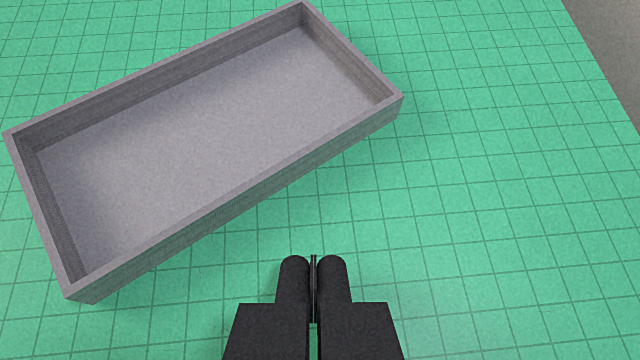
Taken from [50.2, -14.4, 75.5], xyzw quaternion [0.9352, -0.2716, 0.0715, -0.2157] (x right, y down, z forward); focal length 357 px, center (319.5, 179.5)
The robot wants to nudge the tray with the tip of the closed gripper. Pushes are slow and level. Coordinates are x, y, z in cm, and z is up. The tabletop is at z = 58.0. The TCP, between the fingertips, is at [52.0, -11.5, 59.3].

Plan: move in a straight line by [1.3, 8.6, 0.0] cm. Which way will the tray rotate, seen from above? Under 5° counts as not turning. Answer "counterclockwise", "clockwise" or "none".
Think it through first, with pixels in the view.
The push goes from [313, 270] to [249, 123].
In the view, it goes mostly up.
The center of mass is at [217, 129]. Projected to the push's height, it's at [214, 122].
The push's line passes right of the center of mass.
Pushing up, right of the center of mass, turns it counterclockwise.
Answer: counterclockwise

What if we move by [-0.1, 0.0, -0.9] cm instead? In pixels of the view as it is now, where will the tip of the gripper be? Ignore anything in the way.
[312, 275]

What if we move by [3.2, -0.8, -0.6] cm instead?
[379, 251]

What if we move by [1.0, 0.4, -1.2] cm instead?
[326, 258]

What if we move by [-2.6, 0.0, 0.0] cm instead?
[263, 302]

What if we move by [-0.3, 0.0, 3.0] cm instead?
[306, 257]
